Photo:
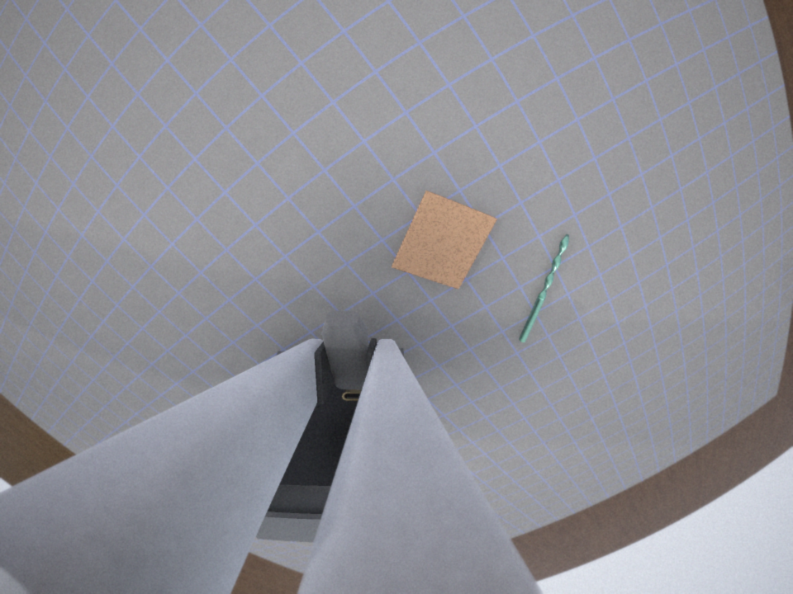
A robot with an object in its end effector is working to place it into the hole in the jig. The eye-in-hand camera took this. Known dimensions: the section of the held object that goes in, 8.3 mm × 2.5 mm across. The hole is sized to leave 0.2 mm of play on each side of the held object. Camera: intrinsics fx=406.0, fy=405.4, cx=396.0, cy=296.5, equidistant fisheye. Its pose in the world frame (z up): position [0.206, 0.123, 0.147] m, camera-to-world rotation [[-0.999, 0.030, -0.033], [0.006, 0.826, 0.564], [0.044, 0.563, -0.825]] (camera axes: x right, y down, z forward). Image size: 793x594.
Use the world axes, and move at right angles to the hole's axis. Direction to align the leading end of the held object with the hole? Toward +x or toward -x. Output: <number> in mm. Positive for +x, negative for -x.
0
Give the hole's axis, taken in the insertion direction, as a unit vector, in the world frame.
[0.00, 1.00, 0.00]
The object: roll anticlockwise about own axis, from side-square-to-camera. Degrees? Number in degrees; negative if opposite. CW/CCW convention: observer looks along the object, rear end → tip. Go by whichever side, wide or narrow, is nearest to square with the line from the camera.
-13
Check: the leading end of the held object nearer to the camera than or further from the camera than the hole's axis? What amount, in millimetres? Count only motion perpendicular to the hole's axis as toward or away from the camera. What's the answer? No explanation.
1 mm further
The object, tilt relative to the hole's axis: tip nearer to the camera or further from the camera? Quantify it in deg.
14° further
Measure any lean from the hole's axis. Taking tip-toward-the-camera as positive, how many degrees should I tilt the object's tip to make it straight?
14 degrees
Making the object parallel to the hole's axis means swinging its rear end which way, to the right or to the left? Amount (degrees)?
2° right
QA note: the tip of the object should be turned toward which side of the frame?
Left
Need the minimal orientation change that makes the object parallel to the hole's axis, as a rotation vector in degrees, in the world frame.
[14, 0, -1]
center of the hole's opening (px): [355, 396]
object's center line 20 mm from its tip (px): [349, 360]
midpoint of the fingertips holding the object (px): [351, 361]
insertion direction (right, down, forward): [0.01, 0.83, 0.56]
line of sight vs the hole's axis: 42°
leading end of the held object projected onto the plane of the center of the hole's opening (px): [355, 394]
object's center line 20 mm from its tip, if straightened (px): [351, 349]
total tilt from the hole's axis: 14°
